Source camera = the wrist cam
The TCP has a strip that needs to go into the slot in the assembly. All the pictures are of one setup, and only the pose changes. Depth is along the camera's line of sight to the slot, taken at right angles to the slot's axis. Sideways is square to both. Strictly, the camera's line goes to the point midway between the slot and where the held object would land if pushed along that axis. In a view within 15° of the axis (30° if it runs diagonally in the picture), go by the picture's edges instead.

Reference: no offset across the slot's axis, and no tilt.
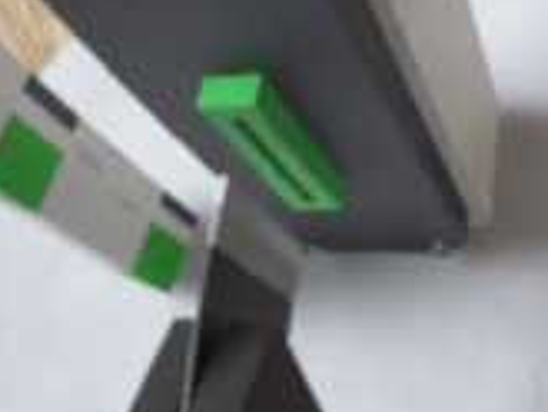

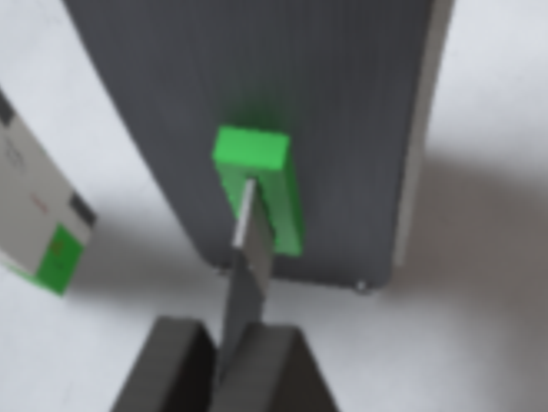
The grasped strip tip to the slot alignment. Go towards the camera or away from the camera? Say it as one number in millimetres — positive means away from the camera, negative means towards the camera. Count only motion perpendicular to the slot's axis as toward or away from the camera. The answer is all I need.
-0.1
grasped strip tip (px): (262, 215)
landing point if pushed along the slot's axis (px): (262, 214)

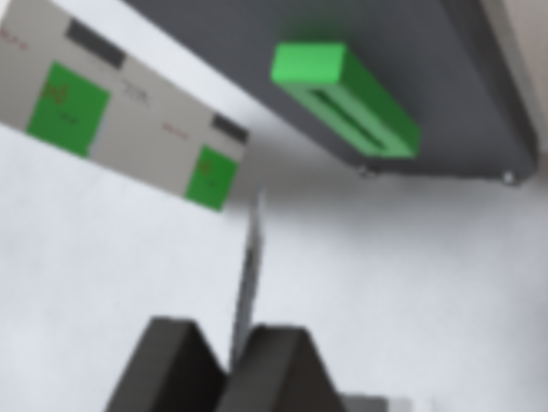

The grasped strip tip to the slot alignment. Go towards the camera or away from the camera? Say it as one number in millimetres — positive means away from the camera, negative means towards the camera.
-9.2
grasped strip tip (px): (261, 215)
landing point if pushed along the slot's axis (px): (275, 126)

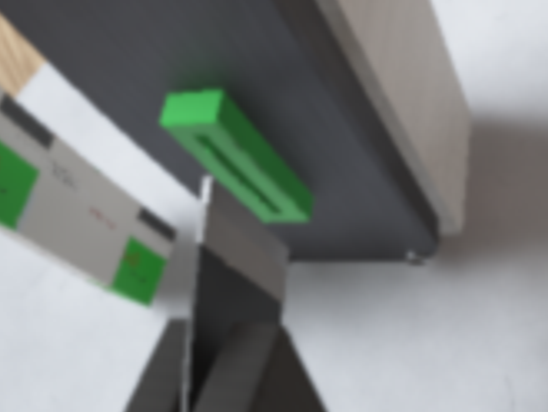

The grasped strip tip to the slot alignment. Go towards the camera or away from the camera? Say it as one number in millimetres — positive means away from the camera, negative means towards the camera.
1.7
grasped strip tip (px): (250, 216)
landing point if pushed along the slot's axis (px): (257, 178)

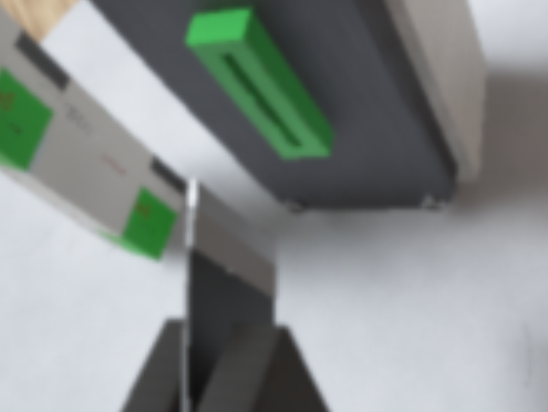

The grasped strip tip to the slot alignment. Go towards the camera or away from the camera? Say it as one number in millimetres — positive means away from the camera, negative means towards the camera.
-4.7
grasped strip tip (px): (238, 216)
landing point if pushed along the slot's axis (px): (257, 118)

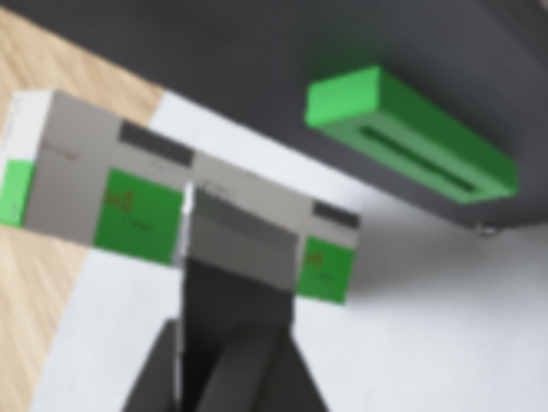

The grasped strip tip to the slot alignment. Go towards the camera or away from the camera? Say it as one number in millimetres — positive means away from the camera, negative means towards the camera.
-21.8
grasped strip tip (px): (247, 212)
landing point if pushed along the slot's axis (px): (248, 203)

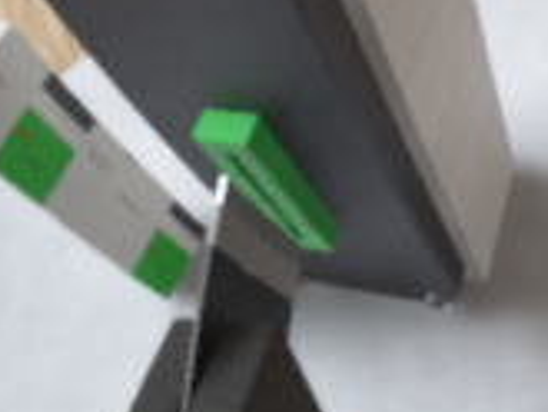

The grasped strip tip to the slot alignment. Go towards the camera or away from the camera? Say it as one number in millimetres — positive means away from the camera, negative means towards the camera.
3.9
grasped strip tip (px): (265, 215)
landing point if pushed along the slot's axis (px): (273, 194)

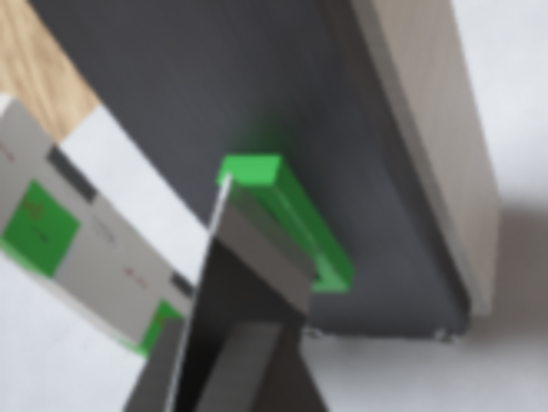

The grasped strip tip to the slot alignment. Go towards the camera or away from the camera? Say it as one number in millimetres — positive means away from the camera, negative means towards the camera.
6.7
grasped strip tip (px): (275, 223)
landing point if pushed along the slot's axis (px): (275, 222)
